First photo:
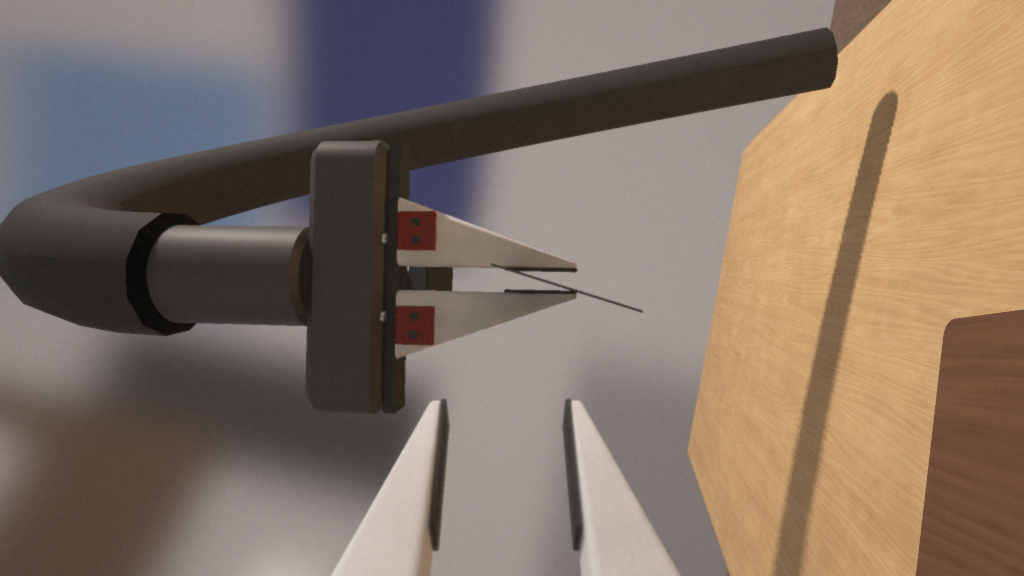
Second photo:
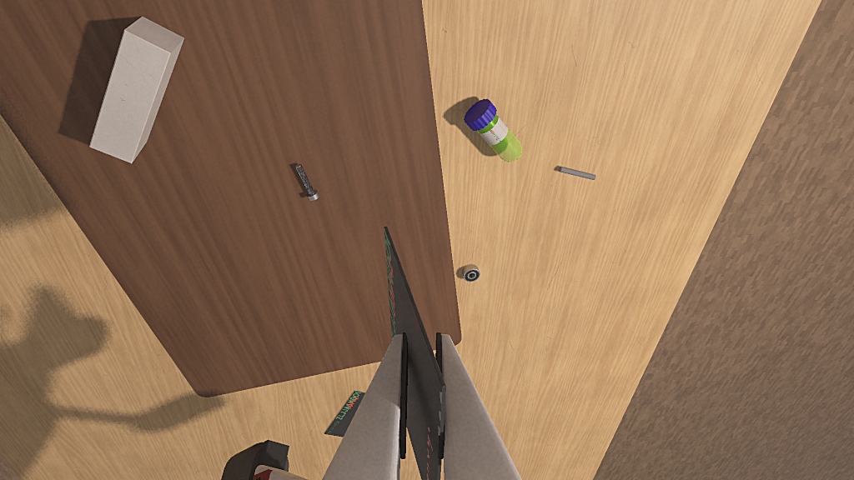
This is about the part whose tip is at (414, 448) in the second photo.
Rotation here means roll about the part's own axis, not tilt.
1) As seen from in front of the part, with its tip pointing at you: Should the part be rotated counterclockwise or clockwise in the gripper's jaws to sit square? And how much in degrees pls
16 degrees counterclockwise

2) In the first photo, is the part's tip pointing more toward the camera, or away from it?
Toward

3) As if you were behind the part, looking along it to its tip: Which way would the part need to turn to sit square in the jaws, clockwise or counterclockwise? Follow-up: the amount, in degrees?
16 degrees clockwise
